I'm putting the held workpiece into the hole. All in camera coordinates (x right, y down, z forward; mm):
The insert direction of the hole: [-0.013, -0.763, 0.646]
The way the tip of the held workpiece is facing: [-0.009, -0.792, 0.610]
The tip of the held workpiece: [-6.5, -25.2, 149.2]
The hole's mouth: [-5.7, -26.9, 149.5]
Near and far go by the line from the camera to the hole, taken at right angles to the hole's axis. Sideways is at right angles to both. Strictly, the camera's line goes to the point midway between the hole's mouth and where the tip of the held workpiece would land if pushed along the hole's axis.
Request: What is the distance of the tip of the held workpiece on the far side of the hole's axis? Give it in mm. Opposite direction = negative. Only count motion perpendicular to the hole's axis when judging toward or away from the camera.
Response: 1.0
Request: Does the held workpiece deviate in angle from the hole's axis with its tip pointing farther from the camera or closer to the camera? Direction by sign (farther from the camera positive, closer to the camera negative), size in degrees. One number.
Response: -3
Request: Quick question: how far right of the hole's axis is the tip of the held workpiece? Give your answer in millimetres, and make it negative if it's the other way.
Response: -0.8
